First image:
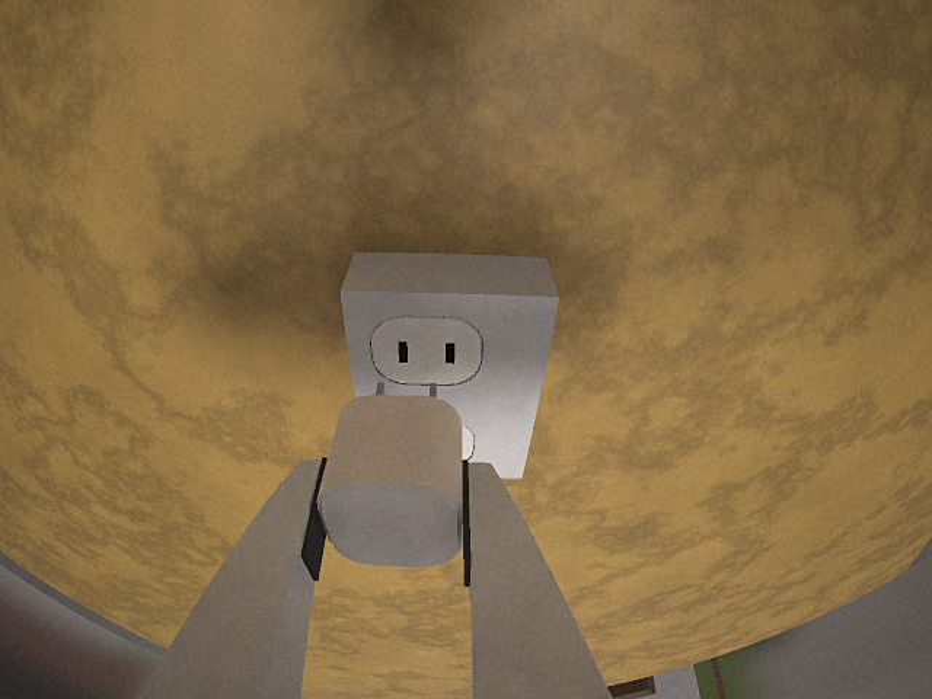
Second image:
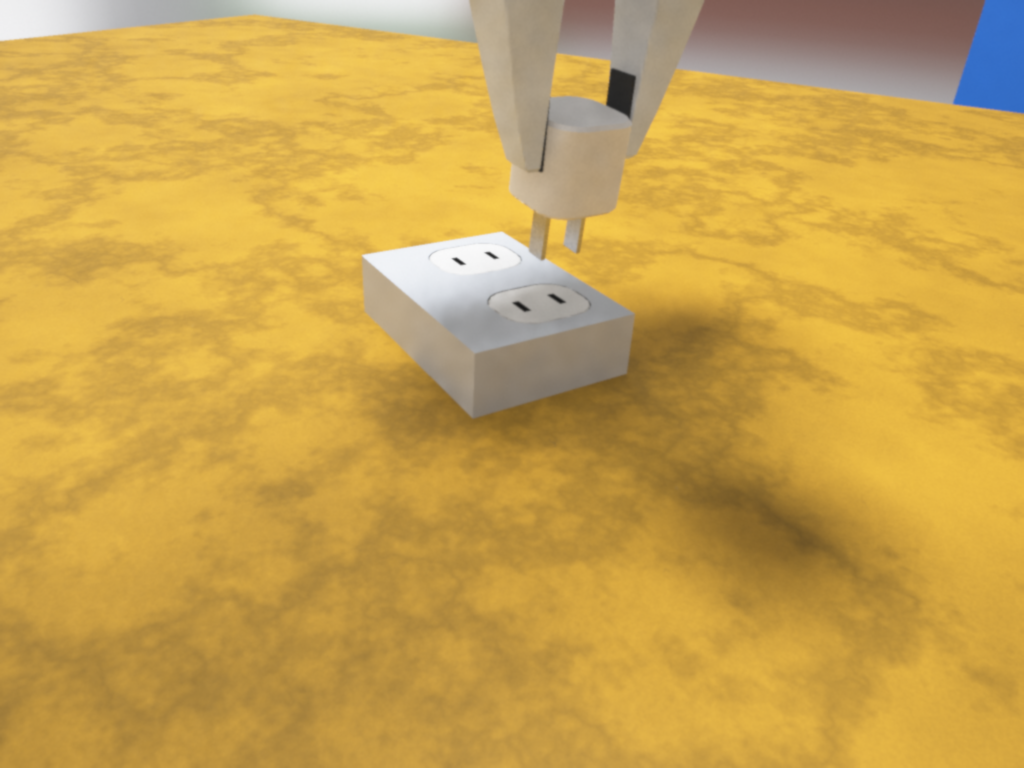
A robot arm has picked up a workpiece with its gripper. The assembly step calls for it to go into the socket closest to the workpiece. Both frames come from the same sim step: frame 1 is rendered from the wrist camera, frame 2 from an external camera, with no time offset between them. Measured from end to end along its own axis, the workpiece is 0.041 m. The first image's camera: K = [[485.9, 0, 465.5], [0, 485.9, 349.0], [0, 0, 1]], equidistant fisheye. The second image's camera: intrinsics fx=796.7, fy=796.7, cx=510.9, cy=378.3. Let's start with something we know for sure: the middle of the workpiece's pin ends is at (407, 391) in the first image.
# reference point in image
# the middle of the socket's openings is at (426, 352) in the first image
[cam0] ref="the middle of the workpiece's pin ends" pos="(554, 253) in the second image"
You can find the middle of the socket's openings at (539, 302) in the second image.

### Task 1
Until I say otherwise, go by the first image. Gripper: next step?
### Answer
Swing the workpiece's rear end 5° away from the viewer, pivoting on its tip. Shift the workpiece 4.0 mm to the right. Then slide it straight in.
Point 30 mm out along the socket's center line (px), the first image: (421, 439)
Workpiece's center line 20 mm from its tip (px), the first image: (400, 450)
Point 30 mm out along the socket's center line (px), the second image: (546, 205)
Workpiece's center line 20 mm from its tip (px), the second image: (563, 187)
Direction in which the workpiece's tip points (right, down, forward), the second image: [-0.10, 0.82, 0.56]
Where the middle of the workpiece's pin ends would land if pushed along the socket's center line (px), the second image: (550, 300)
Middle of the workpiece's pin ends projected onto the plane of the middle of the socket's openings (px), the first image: (411, 352)
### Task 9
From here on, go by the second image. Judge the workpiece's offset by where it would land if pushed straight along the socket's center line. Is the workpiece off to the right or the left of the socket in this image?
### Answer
The right
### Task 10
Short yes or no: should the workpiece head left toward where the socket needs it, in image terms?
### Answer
Yes
